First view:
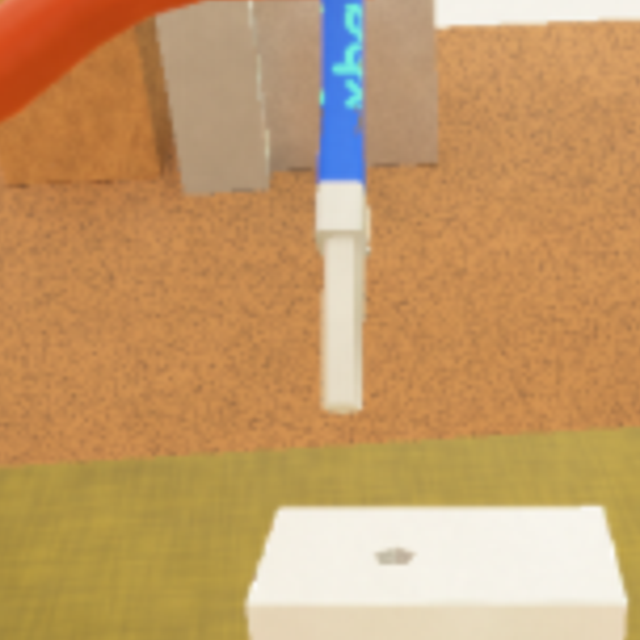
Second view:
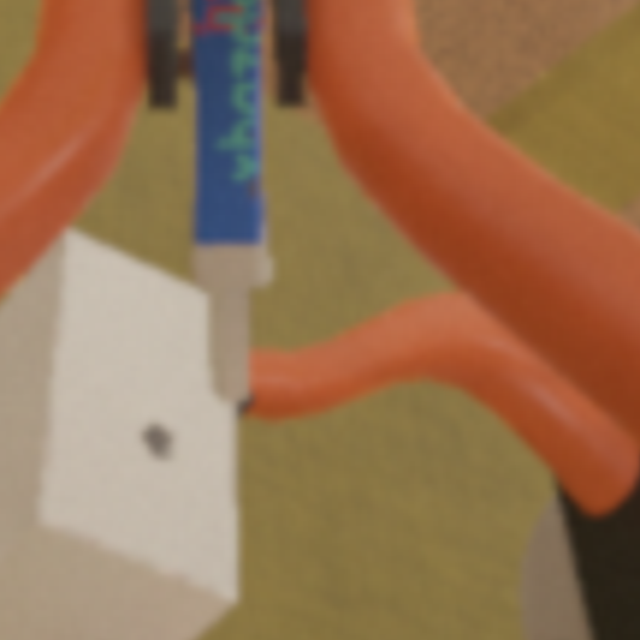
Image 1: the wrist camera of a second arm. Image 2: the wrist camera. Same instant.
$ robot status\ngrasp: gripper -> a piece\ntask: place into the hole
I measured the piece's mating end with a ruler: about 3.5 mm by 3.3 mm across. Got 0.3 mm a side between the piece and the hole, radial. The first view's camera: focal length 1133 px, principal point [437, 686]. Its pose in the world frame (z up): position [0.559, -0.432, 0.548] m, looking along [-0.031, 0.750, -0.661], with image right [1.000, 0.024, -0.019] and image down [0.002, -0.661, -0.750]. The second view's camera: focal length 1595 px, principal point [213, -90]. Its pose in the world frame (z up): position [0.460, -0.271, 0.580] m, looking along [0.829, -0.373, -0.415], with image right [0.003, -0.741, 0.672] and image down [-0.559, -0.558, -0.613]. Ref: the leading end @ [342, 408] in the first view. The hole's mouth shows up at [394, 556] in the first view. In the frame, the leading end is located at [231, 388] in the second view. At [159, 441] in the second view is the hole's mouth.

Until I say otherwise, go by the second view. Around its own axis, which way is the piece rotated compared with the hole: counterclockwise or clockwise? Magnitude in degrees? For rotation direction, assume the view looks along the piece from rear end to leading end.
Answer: Can't tell exactly from this view: probably between 6° clockwise and 29° counterclockwise. I'd look again from closer, or from another side.

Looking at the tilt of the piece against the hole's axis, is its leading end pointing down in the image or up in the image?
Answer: Down

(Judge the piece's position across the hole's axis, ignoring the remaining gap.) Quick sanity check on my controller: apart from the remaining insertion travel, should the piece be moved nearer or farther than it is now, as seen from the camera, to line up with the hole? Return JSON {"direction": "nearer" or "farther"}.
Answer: {"direction": "farther"}

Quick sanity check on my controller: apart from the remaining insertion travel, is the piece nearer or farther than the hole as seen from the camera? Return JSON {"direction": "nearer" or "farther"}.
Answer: {"direction": "nearer"}

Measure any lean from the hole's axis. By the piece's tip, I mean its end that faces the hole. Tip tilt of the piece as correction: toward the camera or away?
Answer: As correction, the tip should be tilted 21° toward the camera.

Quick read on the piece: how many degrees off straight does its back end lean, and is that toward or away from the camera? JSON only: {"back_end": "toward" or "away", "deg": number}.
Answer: {"back_end": "toward", "deg": 21}

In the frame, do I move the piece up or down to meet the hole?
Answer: up

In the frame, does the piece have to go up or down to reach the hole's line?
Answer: It has to go up in the frame.
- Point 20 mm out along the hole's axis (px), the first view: [385, 335]
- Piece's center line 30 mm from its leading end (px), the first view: [342, 65]
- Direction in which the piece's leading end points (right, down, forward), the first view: [0.00, 1.00, -0.03]
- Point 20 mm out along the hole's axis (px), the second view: [289, 311]
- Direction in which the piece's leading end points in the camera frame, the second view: [0.02, 0.83, 0.56]
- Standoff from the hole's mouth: 13.4 mm
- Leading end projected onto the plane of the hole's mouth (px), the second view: [144, 475]
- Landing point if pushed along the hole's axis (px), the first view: [351, 549]

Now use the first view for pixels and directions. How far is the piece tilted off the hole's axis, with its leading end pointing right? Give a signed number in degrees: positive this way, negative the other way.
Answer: -3

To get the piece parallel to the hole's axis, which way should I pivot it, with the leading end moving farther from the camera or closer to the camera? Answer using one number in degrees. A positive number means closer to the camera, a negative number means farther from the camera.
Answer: -35
